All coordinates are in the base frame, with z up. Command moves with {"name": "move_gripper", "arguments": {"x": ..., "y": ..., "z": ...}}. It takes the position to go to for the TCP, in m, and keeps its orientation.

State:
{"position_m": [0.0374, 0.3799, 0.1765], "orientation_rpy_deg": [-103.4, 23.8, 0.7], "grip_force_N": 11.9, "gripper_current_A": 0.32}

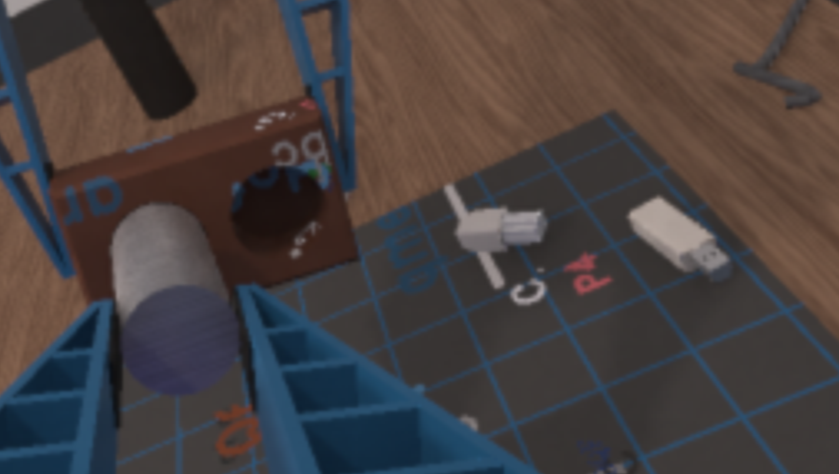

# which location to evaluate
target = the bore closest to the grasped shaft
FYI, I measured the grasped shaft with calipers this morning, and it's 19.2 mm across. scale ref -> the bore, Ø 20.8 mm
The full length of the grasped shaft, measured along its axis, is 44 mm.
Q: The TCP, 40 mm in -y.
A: {"name": "move_gripper", "arguments": {"x": 0.0374, "y": 0.3399, "z": 0.1765}}
